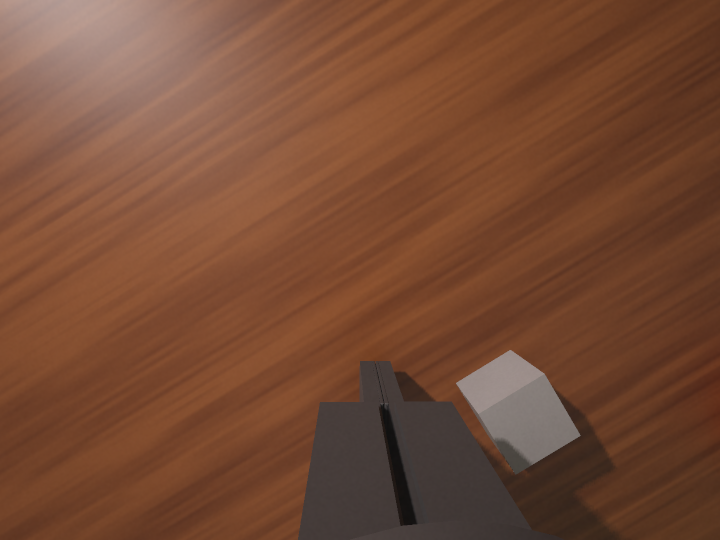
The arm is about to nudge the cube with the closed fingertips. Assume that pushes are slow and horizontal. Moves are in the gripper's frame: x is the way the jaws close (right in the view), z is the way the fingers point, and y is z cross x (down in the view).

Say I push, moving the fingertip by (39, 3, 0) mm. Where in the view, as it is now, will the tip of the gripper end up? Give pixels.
(484, 397)

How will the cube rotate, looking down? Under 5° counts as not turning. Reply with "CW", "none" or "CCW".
CW
